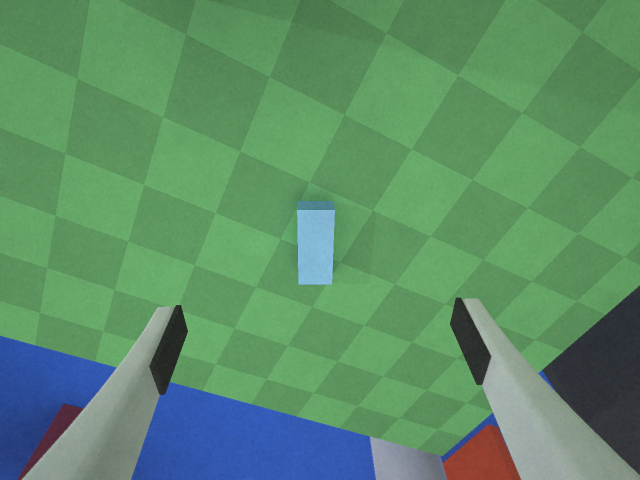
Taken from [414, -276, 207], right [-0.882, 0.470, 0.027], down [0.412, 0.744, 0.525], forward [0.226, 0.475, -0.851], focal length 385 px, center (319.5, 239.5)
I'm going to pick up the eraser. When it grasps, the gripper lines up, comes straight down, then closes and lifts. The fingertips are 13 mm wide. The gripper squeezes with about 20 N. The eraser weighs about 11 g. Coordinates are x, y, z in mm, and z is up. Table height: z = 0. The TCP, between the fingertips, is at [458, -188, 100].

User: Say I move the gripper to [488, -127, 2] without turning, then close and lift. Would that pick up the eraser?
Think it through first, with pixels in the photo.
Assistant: Open fingertips: [244, 291] and [390, 288]
Their height above the table: 2 mm
Way in: clear.
Between the pads: nothing. They close 5 mm to the side of it.
Answer: No

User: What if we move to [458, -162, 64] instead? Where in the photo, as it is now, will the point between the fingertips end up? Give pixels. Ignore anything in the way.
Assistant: [342, 298]

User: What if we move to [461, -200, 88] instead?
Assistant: [295, 276]

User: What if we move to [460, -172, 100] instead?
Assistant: [332, 342]

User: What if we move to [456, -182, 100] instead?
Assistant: [330, 322]
